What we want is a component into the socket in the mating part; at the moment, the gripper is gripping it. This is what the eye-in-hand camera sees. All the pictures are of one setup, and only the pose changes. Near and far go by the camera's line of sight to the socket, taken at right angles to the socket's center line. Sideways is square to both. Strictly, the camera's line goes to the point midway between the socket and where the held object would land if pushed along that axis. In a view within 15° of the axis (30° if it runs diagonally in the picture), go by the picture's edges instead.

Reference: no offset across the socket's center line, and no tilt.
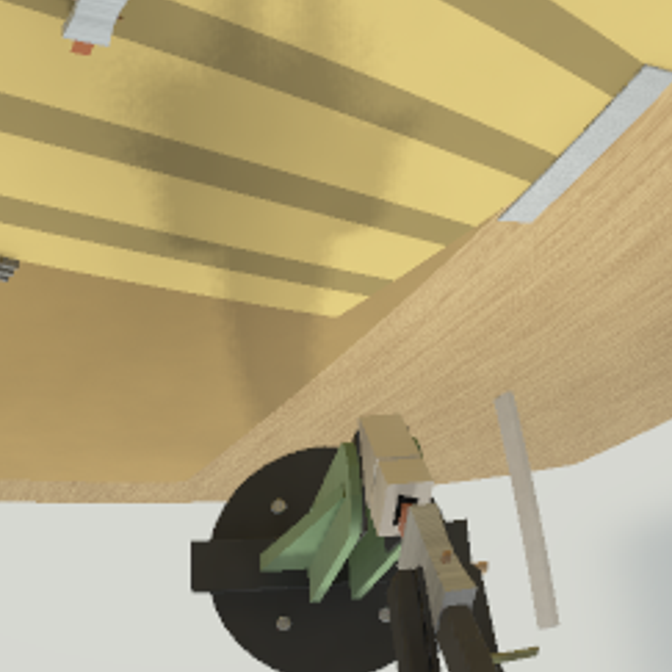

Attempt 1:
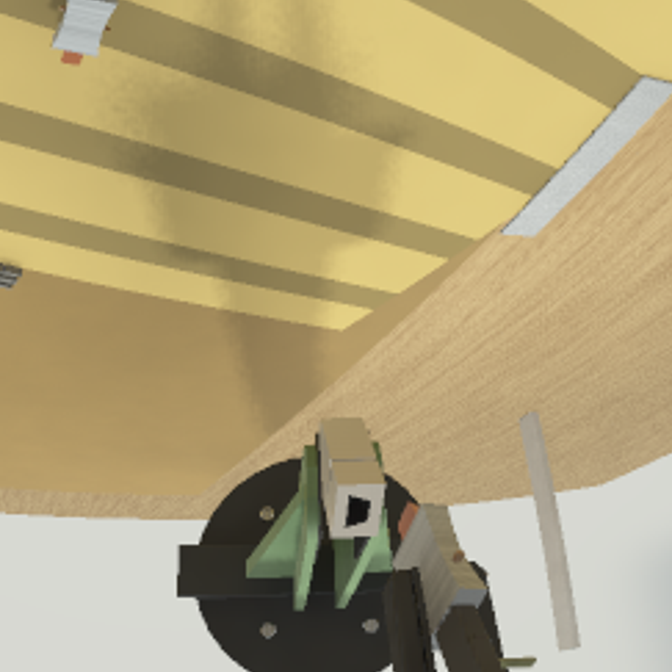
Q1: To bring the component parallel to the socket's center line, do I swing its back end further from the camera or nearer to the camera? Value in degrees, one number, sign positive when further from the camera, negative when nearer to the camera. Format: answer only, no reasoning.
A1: -2.0

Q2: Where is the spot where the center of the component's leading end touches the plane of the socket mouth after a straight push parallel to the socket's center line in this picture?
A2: (407, 505)

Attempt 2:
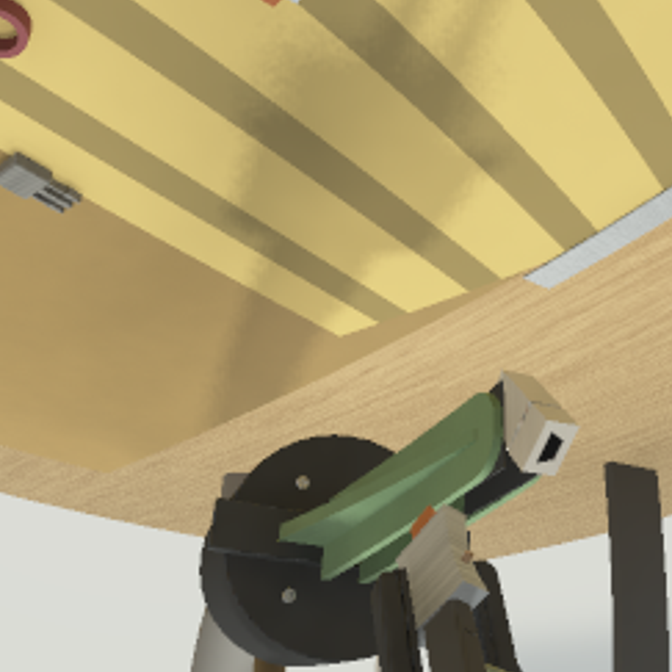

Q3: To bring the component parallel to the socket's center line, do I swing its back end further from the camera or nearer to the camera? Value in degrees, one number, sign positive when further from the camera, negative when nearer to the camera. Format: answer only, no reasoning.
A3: 8.3

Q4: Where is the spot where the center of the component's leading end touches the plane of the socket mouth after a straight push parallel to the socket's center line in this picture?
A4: (407, 478)

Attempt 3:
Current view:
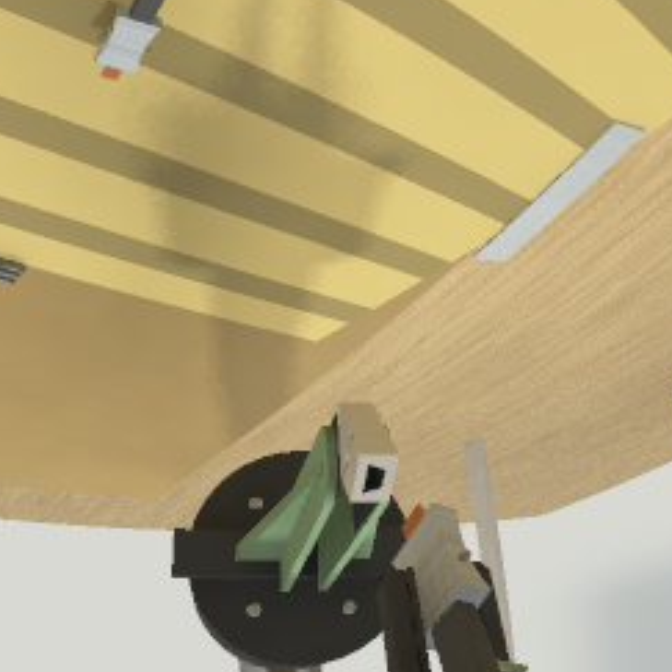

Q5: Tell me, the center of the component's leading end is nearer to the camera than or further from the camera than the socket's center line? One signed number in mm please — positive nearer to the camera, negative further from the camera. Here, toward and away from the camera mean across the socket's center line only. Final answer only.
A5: 7

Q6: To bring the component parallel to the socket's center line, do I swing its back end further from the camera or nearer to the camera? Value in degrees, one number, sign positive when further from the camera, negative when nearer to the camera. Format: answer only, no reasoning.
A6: 1.9

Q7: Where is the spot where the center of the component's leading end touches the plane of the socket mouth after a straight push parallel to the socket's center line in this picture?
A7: (382, 444)

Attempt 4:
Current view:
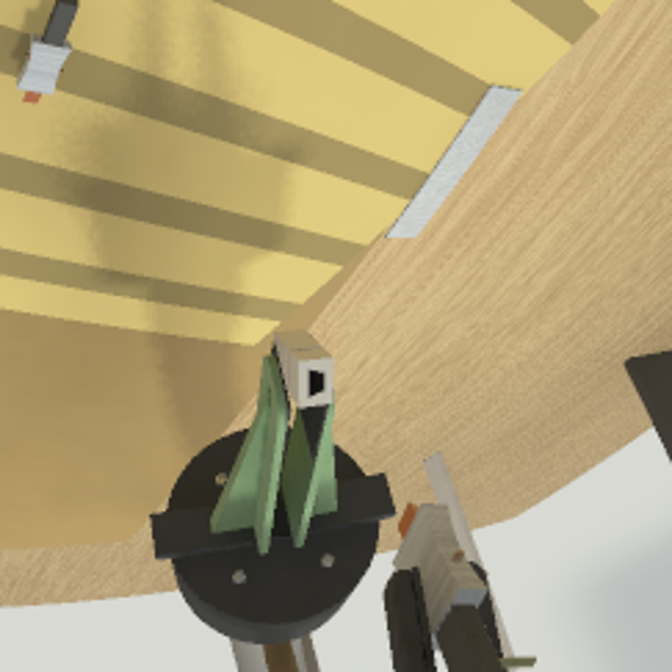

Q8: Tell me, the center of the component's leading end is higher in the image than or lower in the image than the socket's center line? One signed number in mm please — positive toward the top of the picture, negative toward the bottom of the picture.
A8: -4

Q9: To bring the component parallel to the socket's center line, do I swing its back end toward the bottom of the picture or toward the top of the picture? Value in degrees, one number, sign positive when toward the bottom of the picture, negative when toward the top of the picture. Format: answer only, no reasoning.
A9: -7.7

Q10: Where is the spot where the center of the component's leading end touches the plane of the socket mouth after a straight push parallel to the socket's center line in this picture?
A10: (315, 399)

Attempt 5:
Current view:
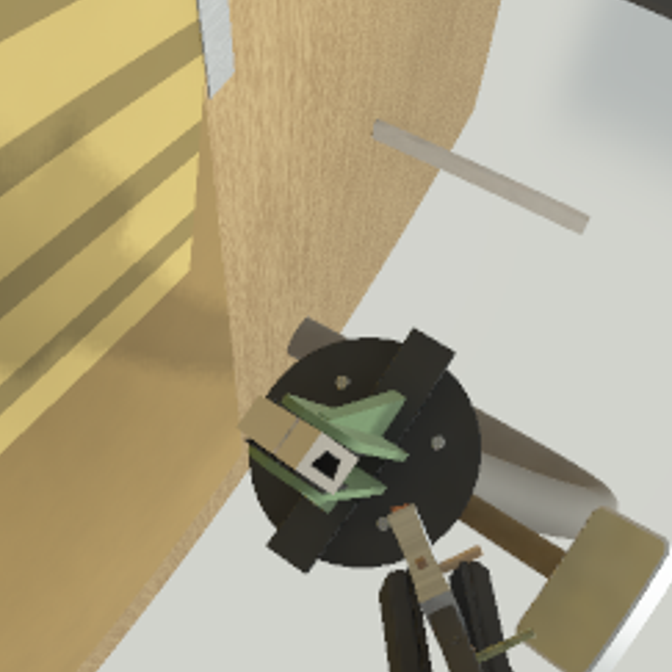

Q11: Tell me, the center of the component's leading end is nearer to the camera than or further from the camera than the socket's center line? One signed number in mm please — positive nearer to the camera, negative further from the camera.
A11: -6

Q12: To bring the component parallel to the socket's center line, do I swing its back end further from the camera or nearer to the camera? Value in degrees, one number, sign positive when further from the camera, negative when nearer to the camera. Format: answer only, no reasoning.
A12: 12.4

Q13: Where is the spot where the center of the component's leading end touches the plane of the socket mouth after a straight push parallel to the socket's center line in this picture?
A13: (344, 476)

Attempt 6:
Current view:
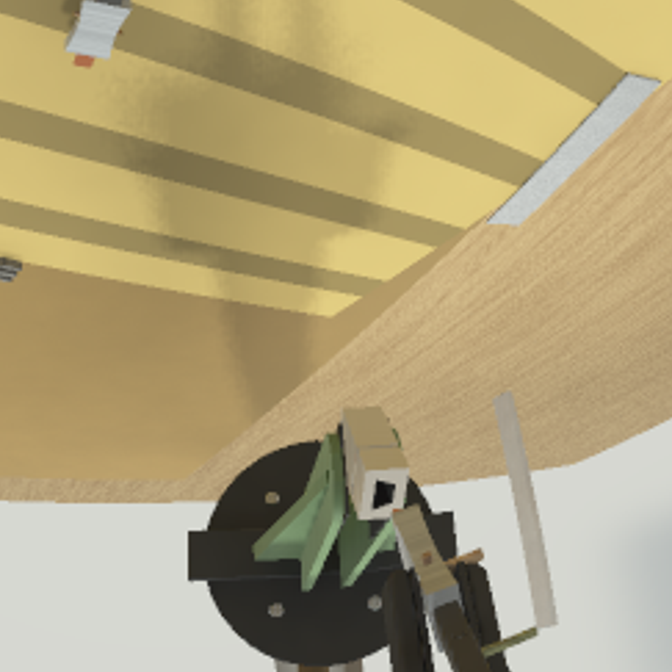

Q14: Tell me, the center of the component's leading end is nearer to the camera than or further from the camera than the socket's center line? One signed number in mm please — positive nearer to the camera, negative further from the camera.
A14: 3

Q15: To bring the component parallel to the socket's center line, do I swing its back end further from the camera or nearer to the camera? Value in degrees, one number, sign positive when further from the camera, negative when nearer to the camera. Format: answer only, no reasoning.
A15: 2.5

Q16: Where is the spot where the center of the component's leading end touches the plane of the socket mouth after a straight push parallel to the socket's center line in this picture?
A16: (386, 479)

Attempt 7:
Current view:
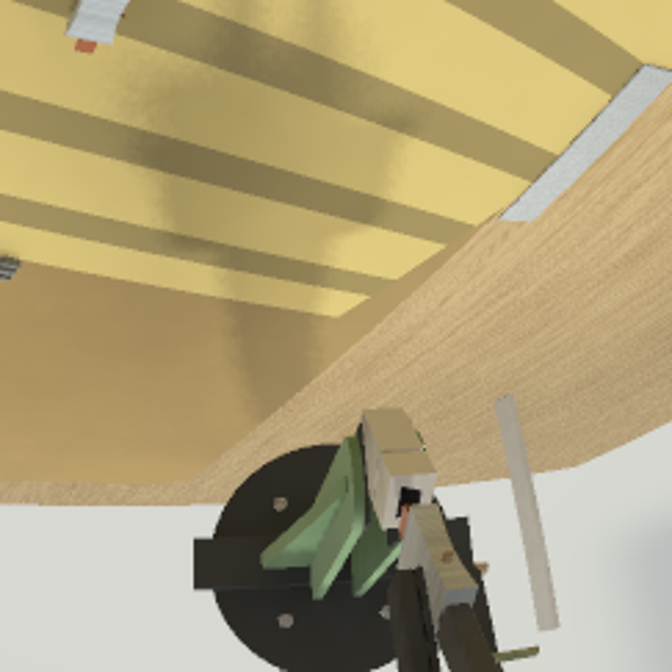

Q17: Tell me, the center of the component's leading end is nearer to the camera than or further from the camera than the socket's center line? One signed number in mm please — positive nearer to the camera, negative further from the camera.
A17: -1

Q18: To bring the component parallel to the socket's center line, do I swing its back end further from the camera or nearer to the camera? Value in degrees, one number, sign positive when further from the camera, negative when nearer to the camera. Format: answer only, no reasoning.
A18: 0.6

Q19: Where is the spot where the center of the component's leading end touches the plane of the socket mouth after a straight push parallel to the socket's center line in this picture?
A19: (404, 506)
